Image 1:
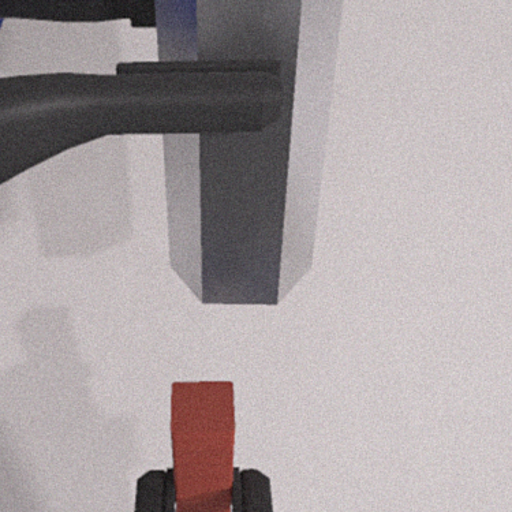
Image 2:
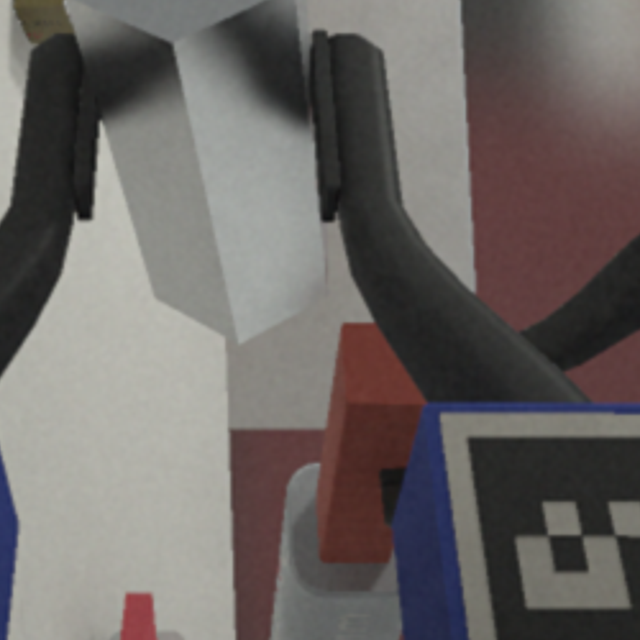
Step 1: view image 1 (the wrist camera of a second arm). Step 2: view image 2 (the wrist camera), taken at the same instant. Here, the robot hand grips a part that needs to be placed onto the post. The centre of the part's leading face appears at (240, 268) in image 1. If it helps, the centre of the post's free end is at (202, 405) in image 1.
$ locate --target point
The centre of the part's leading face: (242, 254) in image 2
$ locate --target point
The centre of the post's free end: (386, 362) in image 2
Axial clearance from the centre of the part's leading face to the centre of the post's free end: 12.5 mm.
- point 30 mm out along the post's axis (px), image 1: (201, 246)
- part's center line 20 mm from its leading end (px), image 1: (244, 136)
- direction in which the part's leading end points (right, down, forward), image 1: [0.03, 0.69, 0.72]
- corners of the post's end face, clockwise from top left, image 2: (340, 322), (424, 322), (435, 404), (346, 403)
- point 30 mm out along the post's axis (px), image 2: (418, 208)
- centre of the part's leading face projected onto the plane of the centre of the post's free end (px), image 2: (240, 313)
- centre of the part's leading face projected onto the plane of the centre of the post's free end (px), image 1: (237, 327)
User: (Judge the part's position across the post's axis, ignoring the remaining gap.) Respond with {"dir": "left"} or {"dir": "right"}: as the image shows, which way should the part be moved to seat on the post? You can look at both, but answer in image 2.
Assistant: {"dir": "right"}
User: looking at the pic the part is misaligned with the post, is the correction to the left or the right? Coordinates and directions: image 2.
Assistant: to the right
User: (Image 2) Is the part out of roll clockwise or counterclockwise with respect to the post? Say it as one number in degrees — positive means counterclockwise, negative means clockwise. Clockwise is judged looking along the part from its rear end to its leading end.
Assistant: -3
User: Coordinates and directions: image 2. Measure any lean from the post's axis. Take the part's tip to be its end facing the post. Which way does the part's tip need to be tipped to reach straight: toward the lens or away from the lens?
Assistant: Toward the lens, by 2°.
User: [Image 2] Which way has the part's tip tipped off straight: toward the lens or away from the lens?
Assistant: Away from the lens, by 2°.
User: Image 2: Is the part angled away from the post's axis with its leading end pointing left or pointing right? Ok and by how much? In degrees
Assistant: 7° right
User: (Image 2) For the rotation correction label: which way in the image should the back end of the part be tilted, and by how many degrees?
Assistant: Right, 7°
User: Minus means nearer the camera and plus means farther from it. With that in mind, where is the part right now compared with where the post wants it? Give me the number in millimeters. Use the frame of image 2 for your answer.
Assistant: +3 mm
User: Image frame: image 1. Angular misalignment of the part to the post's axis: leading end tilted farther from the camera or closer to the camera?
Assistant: closer
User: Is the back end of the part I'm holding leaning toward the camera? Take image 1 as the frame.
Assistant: No.
